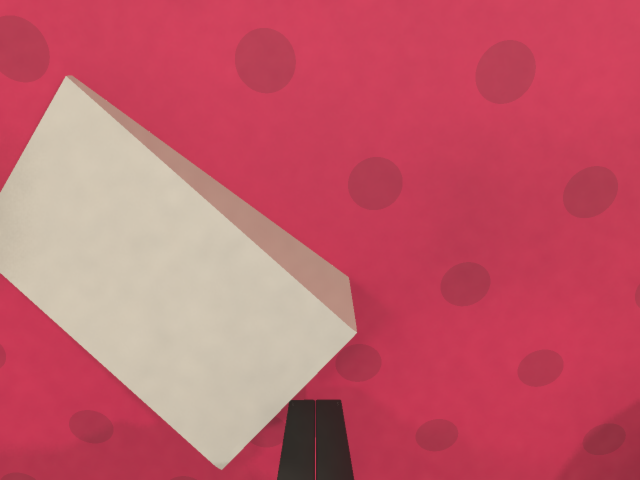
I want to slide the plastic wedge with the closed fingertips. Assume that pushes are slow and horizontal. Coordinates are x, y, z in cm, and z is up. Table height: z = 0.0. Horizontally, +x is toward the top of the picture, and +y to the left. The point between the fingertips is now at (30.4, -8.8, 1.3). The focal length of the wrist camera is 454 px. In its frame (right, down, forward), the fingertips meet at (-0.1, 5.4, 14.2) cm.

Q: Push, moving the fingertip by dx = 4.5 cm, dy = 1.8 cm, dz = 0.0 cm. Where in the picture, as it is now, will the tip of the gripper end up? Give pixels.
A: (249, 284)

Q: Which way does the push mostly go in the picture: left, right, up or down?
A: up

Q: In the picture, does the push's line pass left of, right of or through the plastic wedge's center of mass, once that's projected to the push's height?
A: Right of it

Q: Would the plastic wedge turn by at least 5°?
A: Yes.

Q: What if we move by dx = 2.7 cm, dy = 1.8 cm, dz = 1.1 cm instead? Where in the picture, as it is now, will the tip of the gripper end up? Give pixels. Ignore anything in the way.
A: (249, 366)

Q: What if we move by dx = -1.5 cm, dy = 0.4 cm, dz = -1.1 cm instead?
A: (304, 423)

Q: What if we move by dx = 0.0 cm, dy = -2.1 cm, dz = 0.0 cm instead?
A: (382, 412)

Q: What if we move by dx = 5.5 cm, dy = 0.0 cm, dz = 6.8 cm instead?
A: (315, 466)
